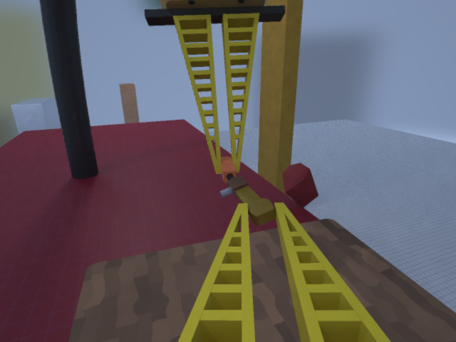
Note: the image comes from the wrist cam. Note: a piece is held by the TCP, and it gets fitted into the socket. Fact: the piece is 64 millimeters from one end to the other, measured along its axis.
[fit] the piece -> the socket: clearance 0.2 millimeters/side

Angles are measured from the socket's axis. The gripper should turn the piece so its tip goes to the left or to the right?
So the tip goes to the right.
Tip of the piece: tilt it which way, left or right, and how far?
10° to the right
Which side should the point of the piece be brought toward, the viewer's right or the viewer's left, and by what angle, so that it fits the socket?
The viewer's right, 10°
